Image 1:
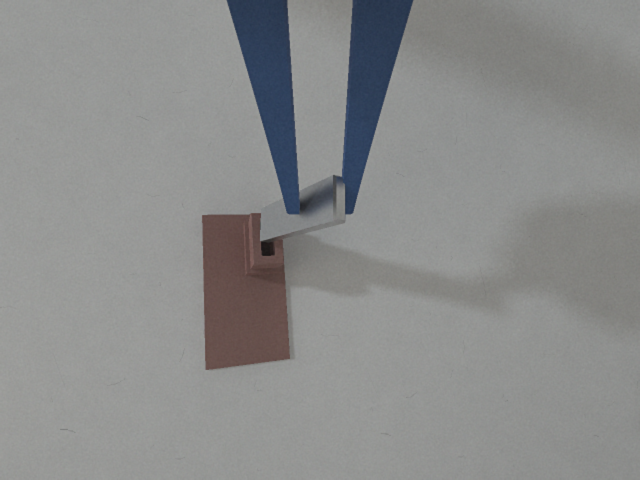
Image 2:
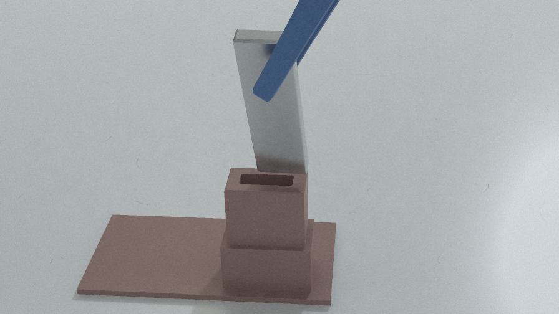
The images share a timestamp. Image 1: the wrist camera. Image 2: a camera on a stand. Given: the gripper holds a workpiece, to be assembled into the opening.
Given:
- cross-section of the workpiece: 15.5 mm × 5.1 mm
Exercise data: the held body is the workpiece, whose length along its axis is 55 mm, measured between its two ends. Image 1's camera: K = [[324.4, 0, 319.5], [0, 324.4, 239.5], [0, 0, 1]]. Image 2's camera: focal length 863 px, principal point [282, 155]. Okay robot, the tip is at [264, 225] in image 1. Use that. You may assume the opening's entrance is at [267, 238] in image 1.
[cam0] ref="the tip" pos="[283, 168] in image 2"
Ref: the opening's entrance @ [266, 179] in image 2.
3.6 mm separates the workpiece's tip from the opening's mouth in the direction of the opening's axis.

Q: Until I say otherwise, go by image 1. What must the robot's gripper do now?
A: Swing the workpiece's tail end 20° left, pivoting on its tip. Roll it 5° counterclockwise, as seen from its tail end. Shift the workpiece 1.7 mm right and 5.1 mm toward the bottom of the picture. Then push it straight in.

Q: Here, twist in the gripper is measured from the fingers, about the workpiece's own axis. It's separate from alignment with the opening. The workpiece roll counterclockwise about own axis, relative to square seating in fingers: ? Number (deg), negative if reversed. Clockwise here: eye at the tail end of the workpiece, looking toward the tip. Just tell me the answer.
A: -1
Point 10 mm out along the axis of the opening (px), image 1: [269, 234]
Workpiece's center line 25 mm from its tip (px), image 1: [292, 215]
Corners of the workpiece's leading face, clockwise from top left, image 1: [261, 209], [269, 210], [268, 241], [259, 240]
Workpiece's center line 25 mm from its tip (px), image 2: [274, 113]
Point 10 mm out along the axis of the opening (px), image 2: [265, 151]
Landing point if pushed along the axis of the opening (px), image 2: [283, 178]
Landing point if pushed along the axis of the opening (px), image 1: [264, 227]

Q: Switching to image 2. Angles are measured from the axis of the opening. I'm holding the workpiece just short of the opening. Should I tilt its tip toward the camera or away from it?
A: Toward the camera.

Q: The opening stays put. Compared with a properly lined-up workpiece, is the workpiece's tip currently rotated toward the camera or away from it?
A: The tip is rotated 20° away from the camera.
